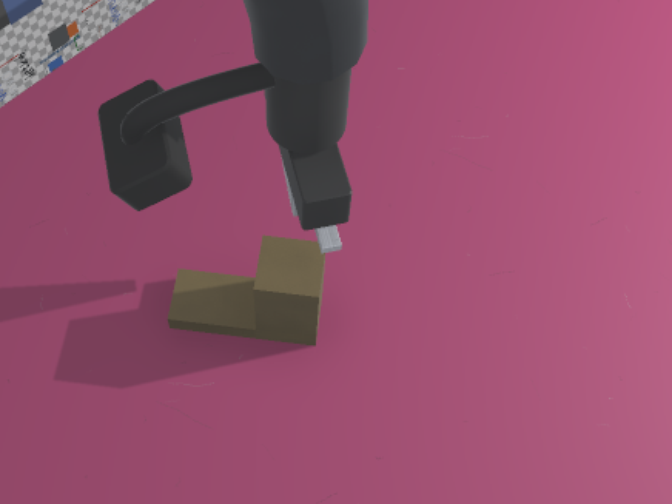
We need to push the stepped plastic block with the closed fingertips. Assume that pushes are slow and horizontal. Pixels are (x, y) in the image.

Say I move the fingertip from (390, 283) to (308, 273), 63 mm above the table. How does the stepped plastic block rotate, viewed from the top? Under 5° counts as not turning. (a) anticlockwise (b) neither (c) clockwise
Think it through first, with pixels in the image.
In the image, it goes mostly left.
The center of mass is at (273, 294). Projected to the push's height, it's at (272, 269).
The push's line passes through the center of mass.
Pushing left, through the center of mass, slides it with almost no turn.
Answer: b
